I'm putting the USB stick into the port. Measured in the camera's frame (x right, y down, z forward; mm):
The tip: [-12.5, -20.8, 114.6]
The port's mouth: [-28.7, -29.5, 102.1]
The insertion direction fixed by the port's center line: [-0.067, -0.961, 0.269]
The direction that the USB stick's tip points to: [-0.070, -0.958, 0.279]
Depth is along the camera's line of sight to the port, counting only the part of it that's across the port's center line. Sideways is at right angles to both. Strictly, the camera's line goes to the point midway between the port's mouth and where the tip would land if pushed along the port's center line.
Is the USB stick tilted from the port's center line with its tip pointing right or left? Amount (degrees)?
0°
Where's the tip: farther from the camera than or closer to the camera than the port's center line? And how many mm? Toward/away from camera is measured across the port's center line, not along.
farther, 11 mm
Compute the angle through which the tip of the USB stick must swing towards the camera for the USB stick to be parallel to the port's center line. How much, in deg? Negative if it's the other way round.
1
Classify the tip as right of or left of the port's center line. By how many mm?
right, 18 mm
